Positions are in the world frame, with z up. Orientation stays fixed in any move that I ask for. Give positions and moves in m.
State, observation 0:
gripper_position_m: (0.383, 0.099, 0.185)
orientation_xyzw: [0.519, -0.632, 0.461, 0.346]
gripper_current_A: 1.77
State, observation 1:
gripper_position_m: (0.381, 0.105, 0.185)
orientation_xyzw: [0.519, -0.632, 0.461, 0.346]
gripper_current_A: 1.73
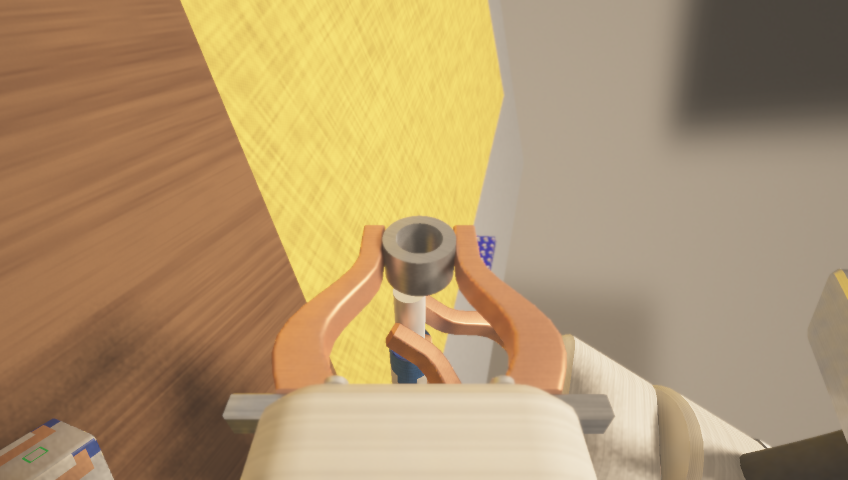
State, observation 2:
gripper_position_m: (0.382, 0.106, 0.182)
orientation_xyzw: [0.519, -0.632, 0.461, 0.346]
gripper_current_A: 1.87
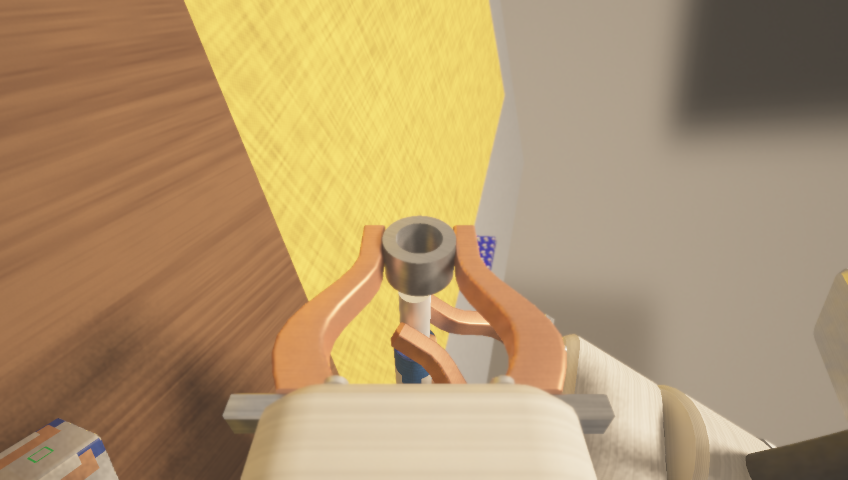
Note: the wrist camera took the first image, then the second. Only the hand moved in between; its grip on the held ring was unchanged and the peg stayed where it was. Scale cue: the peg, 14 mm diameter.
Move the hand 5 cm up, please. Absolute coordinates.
(0.382, 0.106, 0.232)
